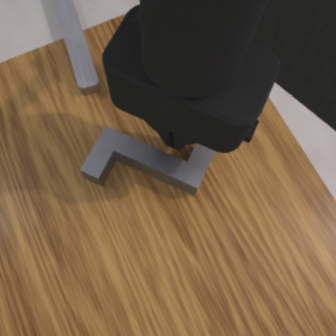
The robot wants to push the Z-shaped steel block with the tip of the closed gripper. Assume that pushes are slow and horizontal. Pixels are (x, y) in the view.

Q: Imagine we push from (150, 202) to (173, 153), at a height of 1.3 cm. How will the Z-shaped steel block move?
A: It slides, and turns counterclockwise by about 30° (seen from above).
